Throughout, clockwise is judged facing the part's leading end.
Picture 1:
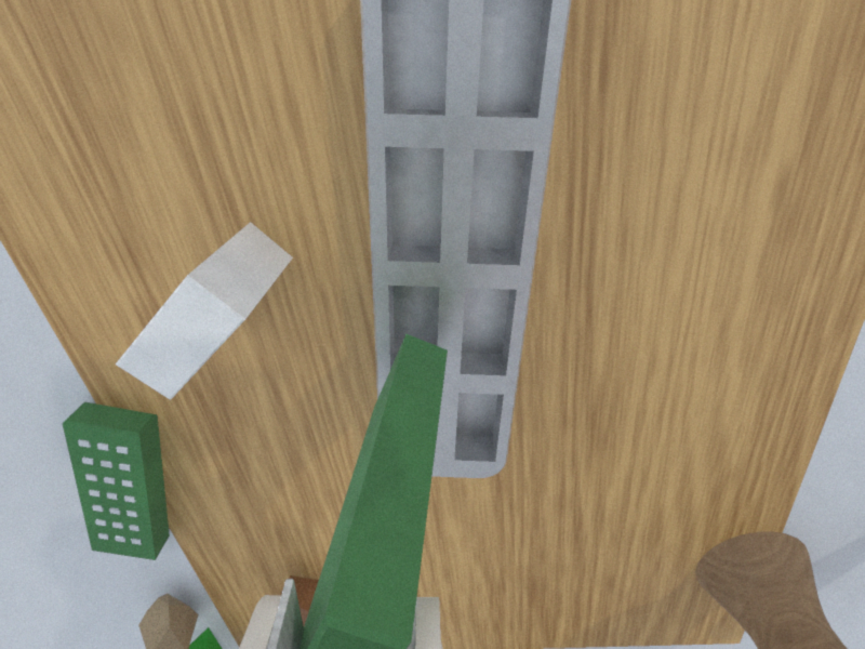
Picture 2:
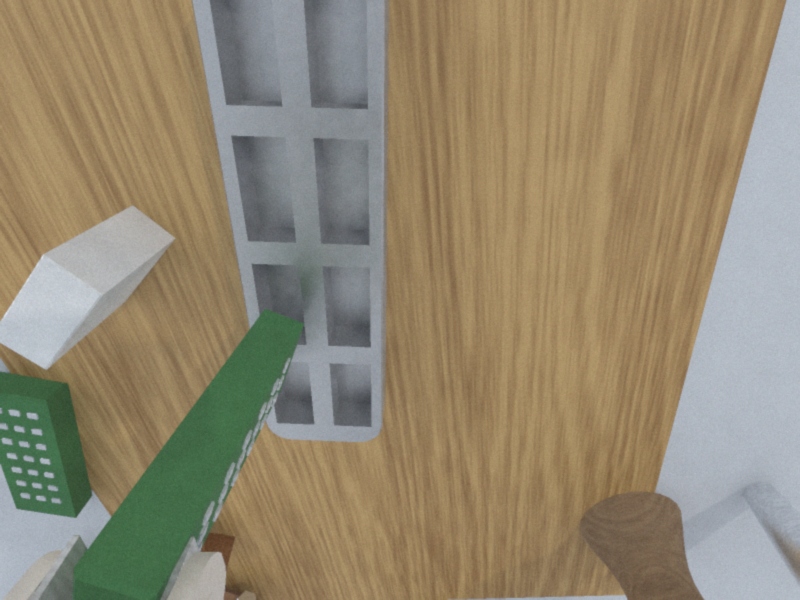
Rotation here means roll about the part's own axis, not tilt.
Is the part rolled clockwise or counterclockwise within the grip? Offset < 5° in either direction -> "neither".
Counterclockwise
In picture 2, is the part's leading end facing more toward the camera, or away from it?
Away
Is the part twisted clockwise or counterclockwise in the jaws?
Counterclockwise
